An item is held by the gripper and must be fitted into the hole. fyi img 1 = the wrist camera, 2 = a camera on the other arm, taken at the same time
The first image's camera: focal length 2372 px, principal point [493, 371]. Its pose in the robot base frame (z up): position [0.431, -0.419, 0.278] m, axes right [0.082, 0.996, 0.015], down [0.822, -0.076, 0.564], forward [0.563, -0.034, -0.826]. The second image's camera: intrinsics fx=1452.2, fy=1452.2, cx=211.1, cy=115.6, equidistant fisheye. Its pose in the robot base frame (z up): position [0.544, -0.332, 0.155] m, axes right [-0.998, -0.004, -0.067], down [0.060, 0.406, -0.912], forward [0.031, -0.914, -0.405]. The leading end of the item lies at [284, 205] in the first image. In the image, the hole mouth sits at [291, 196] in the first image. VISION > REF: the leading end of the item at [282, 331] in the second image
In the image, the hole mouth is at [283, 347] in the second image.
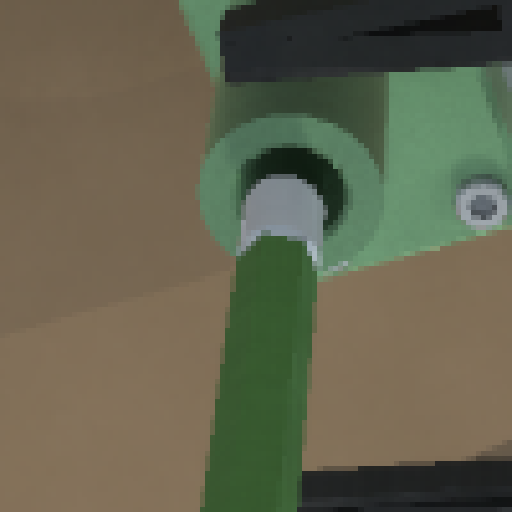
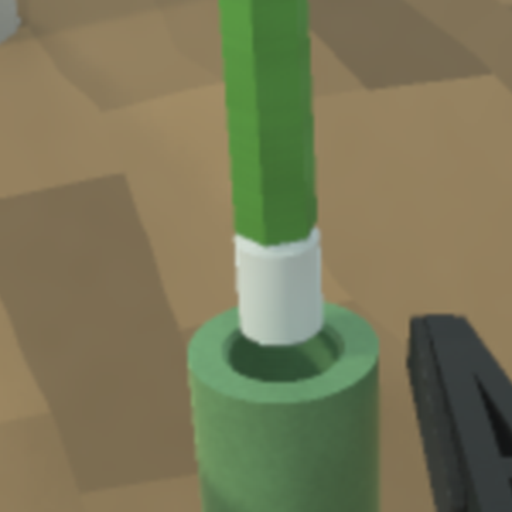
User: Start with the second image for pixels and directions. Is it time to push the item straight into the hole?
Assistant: Yes. It's lined up and straight, so slide it straight in.
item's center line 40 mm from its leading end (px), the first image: [255, 455]
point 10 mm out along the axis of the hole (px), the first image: [285, 251]
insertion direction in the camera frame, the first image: [-0.01, -0.56, 0.83]
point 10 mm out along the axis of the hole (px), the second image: [278, 254]
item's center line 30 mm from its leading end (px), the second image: [265, 26]
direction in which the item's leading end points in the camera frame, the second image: [0.07, 0.91, 0.40]
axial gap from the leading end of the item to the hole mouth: 1.4 mm
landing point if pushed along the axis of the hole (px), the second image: [282, 344]
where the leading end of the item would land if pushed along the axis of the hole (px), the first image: [285, 197]
